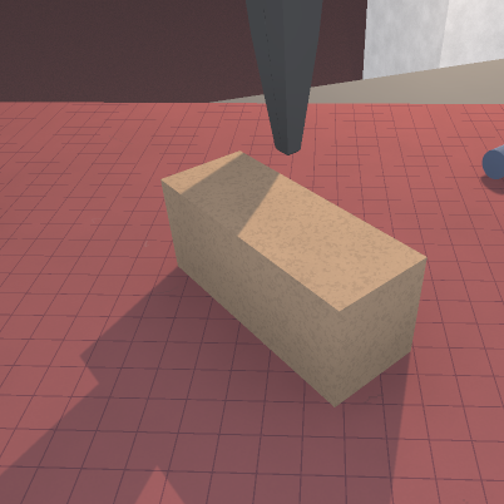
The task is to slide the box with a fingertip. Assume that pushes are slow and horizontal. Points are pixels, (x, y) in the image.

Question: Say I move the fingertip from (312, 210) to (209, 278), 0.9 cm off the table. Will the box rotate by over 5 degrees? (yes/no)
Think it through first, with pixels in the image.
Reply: In the image, it goes mostly left.
The center of mass is at (281, 262). Projected to the push's height, it's at (282, 288).
The push's line passes above the center of mass.
Pushing left, above the center of mass, turns it counterclockwise.
Answer: yes
